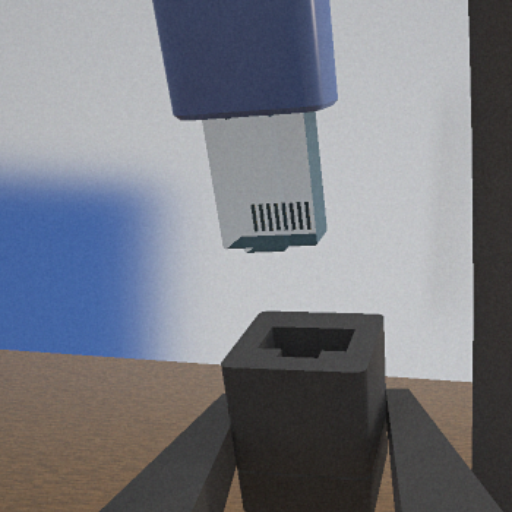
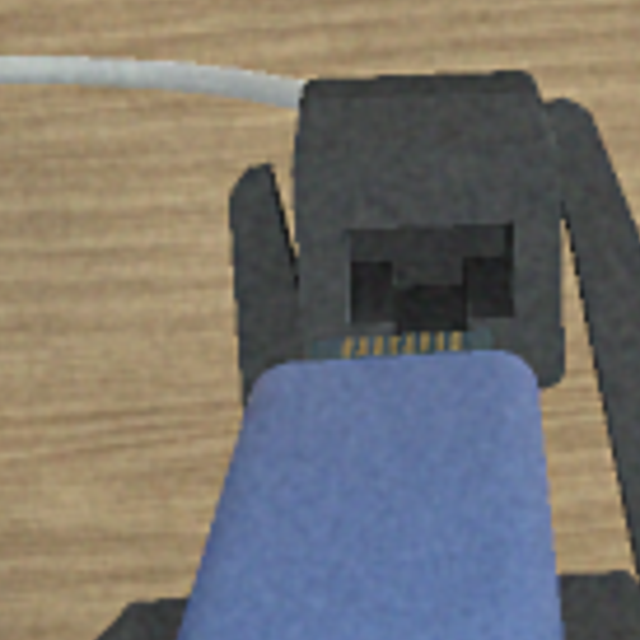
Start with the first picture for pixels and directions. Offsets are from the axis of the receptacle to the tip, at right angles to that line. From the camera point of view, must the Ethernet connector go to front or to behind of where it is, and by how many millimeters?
To behind, 1.9 mm
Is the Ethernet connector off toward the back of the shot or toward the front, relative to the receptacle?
Toward the front
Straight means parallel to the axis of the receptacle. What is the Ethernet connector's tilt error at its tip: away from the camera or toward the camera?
The tip is off by 3° toward the camera.
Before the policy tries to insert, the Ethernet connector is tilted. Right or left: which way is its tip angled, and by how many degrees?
Right, 2 degrees
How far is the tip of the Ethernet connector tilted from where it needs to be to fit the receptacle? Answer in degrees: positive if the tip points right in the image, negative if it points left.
+2°
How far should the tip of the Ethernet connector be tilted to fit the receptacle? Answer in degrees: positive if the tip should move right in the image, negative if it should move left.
-2°
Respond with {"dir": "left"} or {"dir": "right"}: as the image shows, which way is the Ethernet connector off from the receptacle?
{"dir": "left"}
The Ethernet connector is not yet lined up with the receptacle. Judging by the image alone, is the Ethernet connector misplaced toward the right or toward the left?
Toward the left
